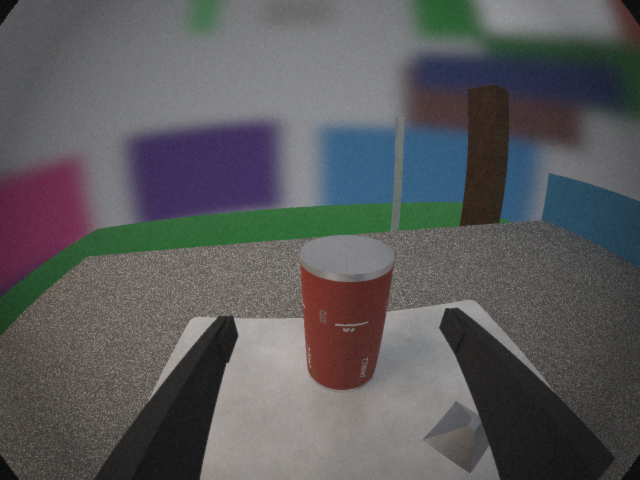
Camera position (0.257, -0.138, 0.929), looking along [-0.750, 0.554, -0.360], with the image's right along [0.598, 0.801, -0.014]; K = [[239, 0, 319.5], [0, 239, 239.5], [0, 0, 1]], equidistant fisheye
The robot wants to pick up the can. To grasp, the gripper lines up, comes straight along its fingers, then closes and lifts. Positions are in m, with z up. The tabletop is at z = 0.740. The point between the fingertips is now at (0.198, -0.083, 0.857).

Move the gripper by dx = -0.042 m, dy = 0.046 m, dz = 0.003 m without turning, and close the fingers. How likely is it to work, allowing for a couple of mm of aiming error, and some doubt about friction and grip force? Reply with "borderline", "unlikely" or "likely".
borderline
